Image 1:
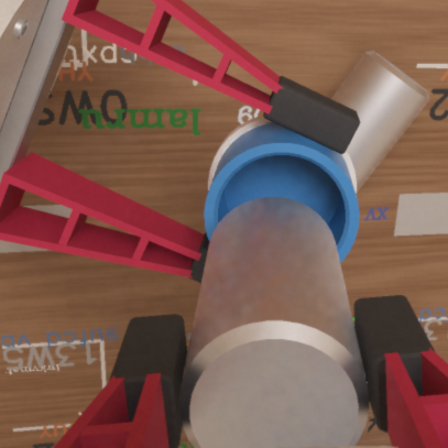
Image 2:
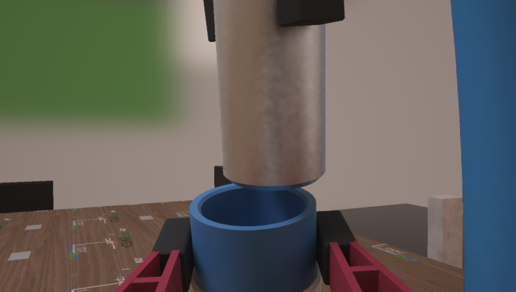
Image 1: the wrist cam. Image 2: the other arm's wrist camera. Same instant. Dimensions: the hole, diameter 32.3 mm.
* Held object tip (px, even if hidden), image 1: (272,254)
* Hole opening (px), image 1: (281,217)
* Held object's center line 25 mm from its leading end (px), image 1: (273,302)
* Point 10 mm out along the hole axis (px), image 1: (281,232)
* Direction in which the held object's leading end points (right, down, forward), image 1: [-0.01, -0.31, 0.95]
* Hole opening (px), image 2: (253,202)
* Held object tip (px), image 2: (274,176)
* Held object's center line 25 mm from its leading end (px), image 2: (271,94)
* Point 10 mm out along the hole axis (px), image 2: (251,171)
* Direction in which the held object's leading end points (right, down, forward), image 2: [0.03, 0.98, 0.22]
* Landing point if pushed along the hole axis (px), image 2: (275,200)
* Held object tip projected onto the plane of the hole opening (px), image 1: (273,242)
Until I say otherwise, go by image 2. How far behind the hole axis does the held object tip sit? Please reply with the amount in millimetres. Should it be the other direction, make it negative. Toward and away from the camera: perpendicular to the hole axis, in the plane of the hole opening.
1
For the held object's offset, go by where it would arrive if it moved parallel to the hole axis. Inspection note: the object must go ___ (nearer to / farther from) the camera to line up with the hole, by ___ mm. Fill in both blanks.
Nearer to, 1 mm
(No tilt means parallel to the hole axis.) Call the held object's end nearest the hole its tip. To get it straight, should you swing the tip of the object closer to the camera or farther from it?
farther
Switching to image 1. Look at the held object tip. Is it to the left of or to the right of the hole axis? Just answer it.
Left
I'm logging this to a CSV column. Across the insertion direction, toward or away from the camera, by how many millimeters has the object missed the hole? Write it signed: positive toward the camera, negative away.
-7
